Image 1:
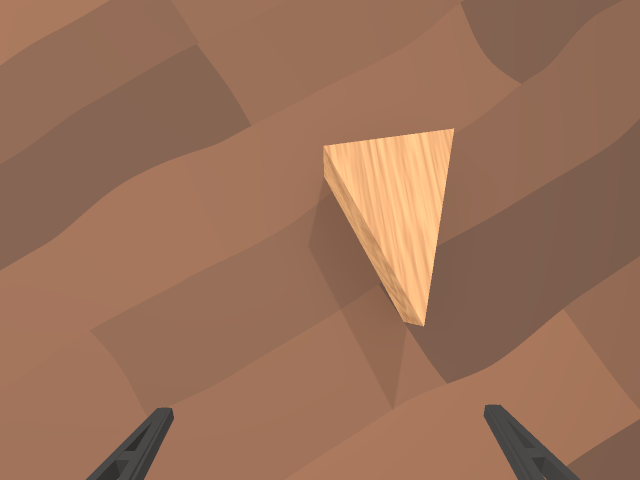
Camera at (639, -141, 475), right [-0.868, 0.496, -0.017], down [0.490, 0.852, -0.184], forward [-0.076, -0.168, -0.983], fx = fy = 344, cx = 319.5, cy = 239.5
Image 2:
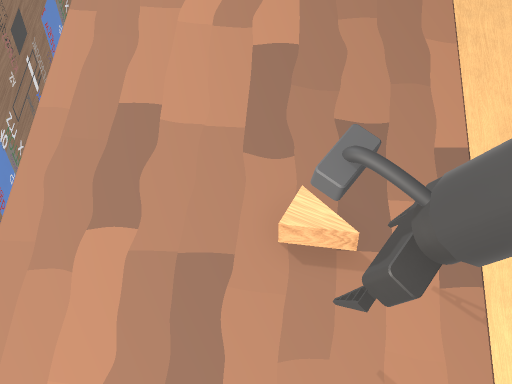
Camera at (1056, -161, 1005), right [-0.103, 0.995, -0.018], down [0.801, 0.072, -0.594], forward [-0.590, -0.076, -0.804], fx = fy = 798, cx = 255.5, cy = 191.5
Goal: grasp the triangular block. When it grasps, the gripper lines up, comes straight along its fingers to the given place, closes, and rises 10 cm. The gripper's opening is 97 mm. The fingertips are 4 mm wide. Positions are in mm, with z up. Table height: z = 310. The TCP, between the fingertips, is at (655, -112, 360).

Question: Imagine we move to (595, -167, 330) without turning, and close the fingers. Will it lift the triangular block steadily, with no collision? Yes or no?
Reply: Yes
